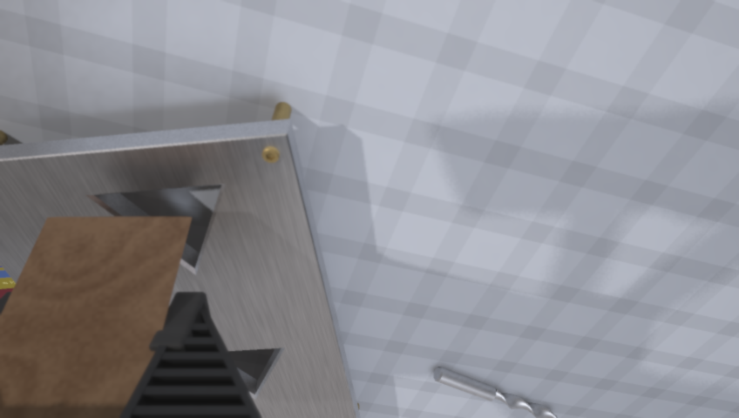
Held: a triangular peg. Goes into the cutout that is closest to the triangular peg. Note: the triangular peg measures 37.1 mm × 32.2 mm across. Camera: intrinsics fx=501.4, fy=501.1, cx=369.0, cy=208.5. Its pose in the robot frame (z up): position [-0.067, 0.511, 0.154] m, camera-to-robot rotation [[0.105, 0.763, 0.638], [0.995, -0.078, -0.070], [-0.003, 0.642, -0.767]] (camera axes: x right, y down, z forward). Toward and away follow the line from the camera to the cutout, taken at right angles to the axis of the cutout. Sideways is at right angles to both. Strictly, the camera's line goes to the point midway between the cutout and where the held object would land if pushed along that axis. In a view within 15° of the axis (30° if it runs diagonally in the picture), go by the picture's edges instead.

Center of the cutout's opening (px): [170, 220]
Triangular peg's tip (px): [136, 236]
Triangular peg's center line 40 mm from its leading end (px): [87, 382]
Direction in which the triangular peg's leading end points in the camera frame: [0.00, -0.80, 0.60]
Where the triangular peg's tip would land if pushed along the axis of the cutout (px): [149, 211]

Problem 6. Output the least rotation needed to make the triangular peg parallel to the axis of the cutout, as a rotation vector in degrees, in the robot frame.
[-1, -13, 0]

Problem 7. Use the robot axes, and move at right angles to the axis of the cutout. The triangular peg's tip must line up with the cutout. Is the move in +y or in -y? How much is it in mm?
+y, 4.6 mm

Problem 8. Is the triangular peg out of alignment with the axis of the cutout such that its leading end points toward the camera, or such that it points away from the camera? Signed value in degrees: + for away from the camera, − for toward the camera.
-11

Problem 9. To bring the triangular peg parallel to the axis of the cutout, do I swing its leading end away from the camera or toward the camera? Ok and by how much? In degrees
Away, 11 degrees

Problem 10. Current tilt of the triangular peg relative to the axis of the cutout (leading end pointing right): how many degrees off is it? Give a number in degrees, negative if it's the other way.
-7

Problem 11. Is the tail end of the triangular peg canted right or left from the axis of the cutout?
Right

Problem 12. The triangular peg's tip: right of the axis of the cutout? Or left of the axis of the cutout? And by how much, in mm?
Left, 6.1 mm

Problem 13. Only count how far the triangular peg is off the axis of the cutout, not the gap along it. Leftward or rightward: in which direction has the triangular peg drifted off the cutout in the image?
Leftward

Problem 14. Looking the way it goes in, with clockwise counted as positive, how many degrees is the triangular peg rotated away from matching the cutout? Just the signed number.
+6

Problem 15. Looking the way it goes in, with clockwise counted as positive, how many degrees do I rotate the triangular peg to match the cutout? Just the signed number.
-6

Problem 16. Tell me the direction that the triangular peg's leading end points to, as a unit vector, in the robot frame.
[-0.23, 0.02, -0.97]
